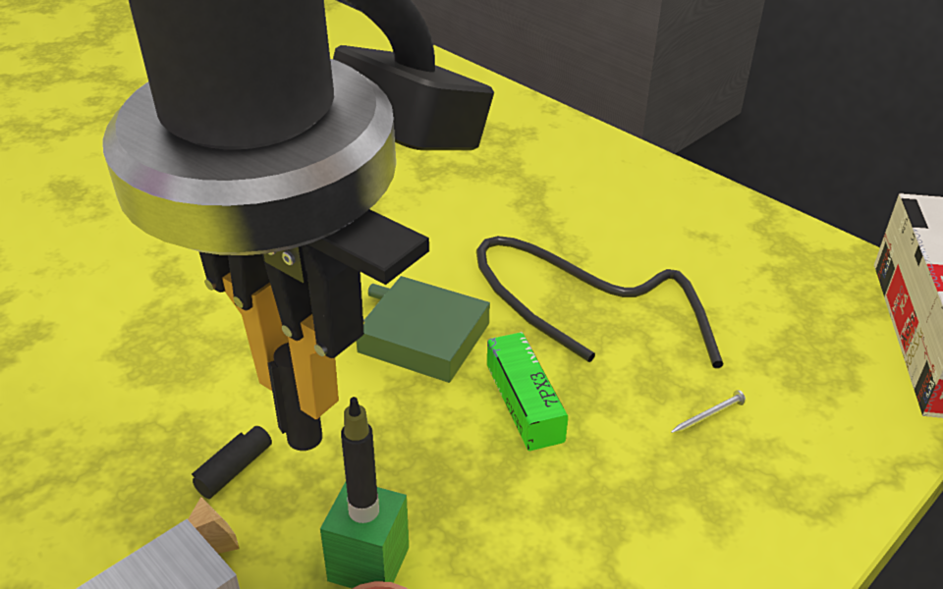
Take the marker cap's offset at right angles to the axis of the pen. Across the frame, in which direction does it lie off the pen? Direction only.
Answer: left

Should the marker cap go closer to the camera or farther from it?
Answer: Farther

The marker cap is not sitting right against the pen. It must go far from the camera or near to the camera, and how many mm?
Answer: Far from the camera, by 20 mm.

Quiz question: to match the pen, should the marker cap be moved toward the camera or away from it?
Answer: Away from it
